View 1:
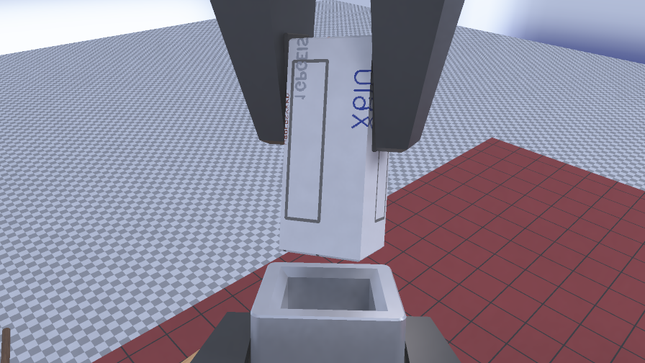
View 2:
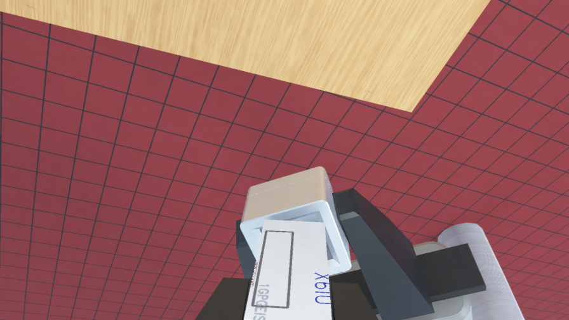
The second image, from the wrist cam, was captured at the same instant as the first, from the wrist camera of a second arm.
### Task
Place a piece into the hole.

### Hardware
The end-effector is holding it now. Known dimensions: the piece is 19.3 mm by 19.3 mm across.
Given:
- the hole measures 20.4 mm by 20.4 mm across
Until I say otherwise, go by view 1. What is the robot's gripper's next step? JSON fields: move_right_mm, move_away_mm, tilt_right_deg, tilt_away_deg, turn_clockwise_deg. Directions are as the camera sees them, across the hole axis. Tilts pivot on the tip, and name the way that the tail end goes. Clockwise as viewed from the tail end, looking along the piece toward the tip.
{"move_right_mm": -1.0, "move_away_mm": -5.9, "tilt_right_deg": -2, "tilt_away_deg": -7, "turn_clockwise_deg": -21}
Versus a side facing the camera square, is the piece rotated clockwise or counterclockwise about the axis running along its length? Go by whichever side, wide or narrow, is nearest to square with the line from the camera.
Clockwise
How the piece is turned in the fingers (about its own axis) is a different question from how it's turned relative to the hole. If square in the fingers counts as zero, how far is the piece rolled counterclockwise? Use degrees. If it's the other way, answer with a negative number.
-0.1
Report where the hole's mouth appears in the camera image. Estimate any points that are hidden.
(328, 286)
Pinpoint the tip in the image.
(333, 249)
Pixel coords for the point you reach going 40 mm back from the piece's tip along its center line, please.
(343, 79)
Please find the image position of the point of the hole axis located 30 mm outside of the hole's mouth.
(330, 155)
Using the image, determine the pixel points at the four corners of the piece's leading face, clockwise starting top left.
(281, 251), (313, 239), (381, 248), (358, 261)
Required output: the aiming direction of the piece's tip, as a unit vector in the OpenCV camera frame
[-0.05, 1.00, 0.06]
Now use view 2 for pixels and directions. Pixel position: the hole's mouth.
(296, 247)
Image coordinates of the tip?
(293, 246)
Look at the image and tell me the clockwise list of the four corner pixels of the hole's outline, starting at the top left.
(258, 232), (315, 216), (333, 262), (279, 276)
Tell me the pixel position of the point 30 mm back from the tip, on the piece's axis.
(289, 306)
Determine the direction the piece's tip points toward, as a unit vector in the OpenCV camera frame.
[0.06, -0.34, 0.94]
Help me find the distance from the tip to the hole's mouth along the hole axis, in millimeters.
7 mm
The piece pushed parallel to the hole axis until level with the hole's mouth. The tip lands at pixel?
(293, 233)
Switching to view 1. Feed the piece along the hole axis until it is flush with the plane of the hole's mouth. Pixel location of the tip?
(333, 276)
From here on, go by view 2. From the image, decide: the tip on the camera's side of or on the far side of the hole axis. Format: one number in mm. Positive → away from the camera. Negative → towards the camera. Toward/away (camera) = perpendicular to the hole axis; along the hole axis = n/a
-6
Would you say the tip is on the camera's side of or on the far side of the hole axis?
Camera's side
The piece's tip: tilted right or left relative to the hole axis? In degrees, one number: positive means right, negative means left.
0.6
